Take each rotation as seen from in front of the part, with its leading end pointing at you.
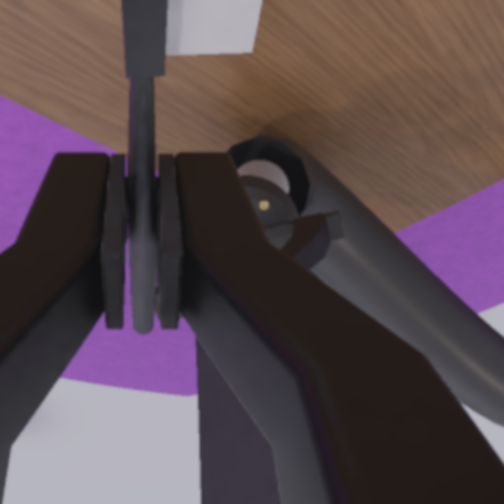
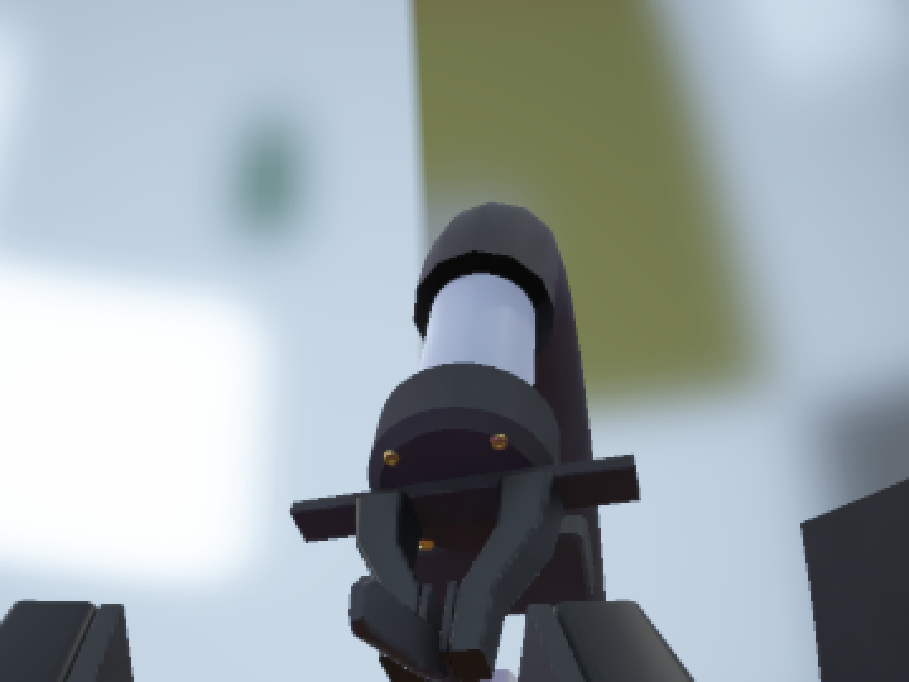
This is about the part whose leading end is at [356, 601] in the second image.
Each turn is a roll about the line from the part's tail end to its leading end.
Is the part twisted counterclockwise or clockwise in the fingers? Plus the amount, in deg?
Clockwise, 3.7 degrees
